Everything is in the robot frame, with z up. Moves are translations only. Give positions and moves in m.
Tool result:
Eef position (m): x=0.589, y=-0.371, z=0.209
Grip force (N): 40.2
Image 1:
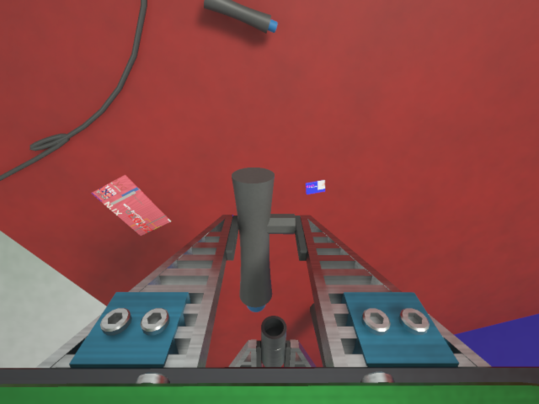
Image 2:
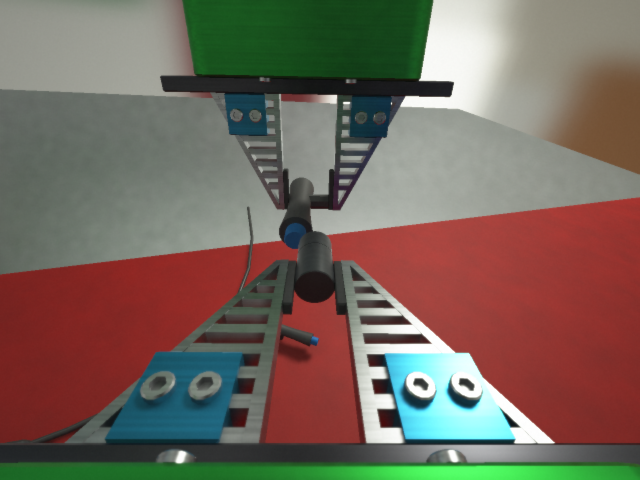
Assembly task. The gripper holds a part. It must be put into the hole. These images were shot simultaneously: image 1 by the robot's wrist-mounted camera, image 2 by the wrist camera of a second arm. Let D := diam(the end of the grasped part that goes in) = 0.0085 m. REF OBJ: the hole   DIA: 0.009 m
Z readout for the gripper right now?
0.209
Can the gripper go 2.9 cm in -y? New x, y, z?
x=0.589, y=-0.400, z=0.209
